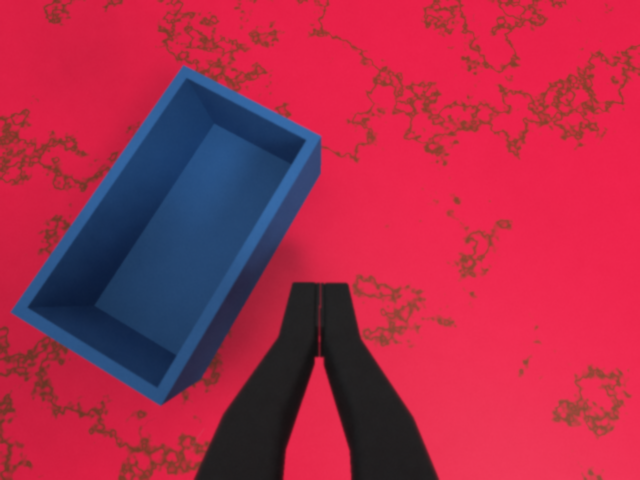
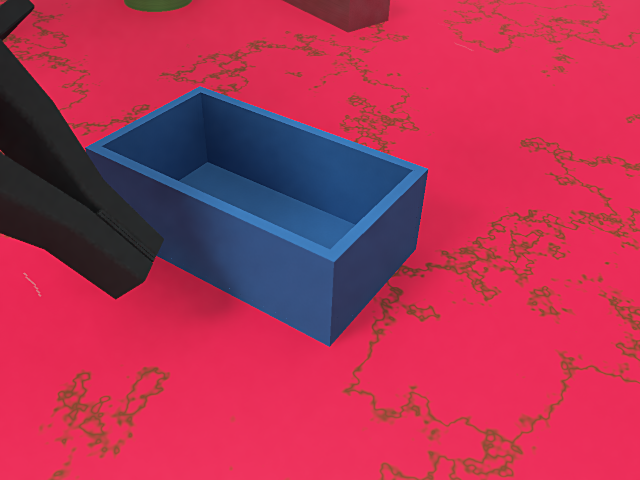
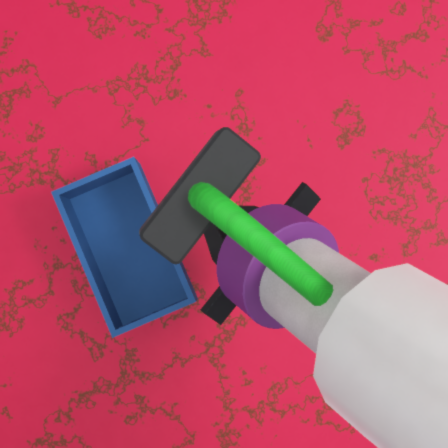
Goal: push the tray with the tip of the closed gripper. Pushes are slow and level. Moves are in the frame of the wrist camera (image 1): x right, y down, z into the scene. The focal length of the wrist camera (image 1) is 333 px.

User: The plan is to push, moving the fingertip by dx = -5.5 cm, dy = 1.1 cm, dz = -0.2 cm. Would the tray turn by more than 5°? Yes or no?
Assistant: Yes

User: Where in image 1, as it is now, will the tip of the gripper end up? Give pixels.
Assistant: (165, 329)

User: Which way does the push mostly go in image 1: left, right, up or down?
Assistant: left
